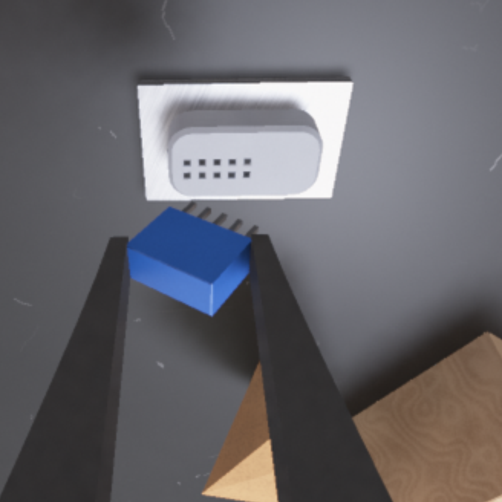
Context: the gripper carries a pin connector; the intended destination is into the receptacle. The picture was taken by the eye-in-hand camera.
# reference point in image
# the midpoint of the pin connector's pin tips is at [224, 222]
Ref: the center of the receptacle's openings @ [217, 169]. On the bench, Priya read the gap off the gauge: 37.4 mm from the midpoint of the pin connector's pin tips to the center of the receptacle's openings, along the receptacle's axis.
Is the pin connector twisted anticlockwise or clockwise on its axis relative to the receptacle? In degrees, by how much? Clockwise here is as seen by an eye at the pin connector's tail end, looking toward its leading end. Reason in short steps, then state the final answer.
Across its leading end, its midline runs from [192, 210] to [258, 236]
Matched to the receptacle, that would run from [192, 210] to [258, 236]
So it's rolled about 0°
=> 0°
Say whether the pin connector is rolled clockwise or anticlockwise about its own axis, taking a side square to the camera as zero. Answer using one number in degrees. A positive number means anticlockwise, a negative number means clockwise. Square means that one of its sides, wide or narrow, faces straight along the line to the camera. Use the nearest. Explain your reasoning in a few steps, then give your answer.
Across its leading end, its midline runs from [192, 210] to [258, 236]
Square to the camera, that would run from [196, 195] to [251, 249]
So it's rolled about 32° anticlockwise
=> 32
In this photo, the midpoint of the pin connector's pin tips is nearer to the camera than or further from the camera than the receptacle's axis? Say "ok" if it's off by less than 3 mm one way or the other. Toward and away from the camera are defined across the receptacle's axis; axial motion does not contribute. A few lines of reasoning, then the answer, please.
Leading end at [224, 222], receptacle at [217, 169]
Gap along the axis ≈ 37.4 mm
Pushed straight in, it lands at [217, 153]
Its miss has a component of 15.2 px nearer to the camera
Scale that way ≈ 2.57 px/mm
Offset = 15.2 / 2.57 = 5.9 mm
=> Nearer
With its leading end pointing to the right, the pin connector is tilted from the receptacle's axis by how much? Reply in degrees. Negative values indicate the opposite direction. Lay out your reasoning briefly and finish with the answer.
Leading end at [224, 222]
20 mm back along its center line: [185, 262]
If it were straight, that would be at [228, 270]
The difference has a component of 43.0 px to the left
At about 3.85 px/mm, that's 43.0 / 3.85 = 11.2 mm
Its tail end leans asin(11.2 / 20) = 34° that way, so its leading end points to the right
=> 34
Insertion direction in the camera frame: [-0.01, -0.67, 0.74]
